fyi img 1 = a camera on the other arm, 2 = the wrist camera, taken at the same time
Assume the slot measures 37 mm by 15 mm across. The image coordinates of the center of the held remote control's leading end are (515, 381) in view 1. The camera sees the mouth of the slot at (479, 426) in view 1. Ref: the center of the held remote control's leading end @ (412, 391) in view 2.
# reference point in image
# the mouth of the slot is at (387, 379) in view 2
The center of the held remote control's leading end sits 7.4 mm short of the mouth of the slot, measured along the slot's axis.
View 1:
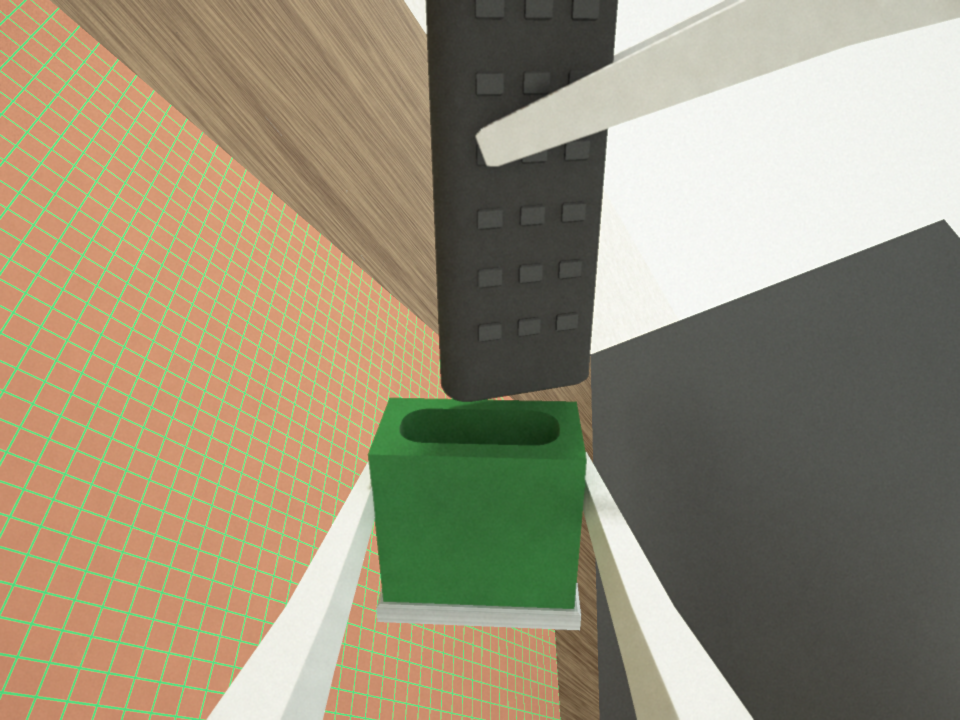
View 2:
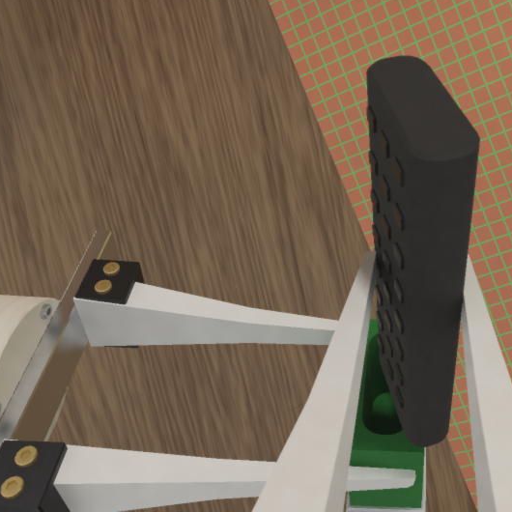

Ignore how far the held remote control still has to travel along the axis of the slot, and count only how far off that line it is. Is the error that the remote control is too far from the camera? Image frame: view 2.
No
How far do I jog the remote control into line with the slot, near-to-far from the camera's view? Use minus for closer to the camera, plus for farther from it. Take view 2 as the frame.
+8.6 mm
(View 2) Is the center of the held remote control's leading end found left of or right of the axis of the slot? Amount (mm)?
Right, 8.0 mm
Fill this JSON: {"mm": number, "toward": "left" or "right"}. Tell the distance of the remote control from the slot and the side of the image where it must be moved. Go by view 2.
{"mm": 8.0, "toward": "left"}
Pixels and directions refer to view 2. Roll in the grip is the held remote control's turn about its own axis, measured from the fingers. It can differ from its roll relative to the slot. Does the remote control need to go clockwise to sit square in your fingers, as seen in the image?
Yes
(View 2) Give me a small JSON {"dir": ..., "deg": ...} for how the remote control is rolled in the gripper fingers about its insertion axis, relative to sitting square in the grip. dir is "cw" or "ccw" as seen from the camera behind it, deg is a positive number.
{"dir": "ccw", "deg": 20.8}
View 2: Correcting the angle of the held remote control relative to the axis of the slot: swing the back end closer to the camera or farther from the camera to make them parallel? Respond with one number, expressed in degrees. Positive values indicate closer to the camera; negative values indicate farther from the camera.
0.0
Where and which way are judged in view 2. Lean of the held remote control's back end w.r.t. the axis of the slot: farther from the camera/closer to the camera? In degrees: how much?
0.0°
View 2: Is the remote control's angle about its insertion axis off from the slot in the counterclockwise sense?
Yes.
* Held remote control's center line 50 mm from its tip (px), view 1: (520, 163)
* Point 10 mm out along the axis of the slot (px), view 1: (479, 388)
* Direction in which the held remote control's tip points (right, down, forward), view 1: [0.01, 0.90, 0.44]
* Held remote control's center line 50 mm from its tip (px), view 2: (414, 293)
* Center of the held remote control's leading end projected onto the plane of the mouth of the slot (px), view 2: (412, 403)
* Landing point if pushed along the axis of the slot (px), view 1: (515, 408)
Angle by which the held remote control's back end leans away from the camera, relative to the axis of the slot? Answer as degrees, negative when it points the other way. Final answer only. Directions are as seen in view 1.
0.0
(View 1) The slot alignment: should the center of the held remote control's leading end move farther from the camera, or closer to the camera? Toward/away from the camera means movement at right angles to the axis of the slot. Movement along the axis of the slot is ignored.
Closer
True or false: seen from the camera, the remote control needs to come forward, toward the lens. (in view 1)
True
